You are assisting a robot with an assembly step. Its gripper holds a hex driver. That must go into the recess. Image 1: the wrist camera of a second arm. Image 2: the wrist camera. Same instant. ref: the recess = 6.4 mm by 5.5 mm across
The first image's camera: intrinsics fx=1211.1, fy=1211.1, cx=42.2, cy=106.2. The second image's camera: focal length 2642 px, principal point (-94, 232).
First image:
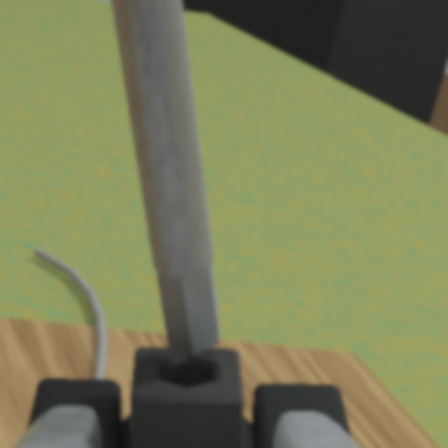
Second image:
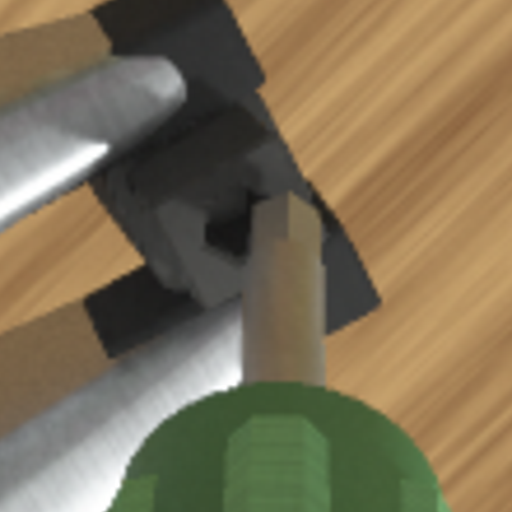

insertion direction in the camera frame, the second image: [-0.18, -0.34, 0.92]
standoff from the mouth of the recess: 2.3 mm

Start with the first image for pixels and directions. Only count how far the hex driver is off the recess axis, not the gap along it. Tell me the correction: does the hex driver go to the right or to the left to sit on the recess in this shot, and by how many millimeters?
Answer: To the left, 0.8 millimeters

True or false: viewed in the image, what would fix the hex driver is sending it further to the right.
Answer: False
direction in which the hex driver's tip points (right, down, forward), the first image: [0.17, 0.85, 0.49]
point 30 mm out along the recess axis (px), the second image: (369, 368)
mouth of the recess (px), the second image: (240, 224)
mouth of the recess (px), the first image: (186, 370)
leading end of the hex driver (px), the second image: (284, 224)
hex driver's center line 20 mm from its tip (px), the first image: (171, 173)
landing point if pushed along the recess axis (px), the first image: (194, 358)
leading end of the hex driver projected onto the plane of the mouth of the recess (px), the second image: (275, 214)
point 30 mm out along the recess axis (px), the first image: (185, 75)
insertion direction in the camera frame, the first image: [0.03, 0.97, 0.23]

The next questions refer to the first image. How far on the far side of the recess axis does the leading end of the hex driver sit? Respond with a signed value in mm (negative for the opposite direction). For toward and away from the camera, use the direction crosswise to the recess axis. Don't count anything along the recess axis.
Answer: 2.8

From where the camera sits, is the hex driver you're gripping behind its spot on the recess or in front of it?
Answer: Behind

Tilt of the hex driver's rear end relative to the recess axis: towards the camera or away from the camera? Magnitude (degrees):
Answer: 17.5° towards

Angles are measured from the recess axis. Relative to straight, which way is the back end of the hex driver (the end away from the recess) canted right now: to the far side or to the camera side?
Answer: Camera side
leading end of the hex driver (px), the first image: (194, 337)
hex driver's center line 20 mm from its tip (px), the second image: (282, 329)

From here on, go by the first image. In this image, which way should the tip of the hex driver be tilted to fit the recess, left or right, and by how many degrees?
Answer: Left, 6.2 degrees

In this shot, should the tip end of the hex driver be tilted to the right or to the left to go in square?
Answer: It should be tilted to the left.

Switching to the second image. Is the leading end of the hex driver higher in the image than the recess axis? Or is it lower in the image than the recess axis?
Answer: higher

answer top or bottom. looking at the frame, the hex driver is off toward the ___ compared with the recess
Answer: top
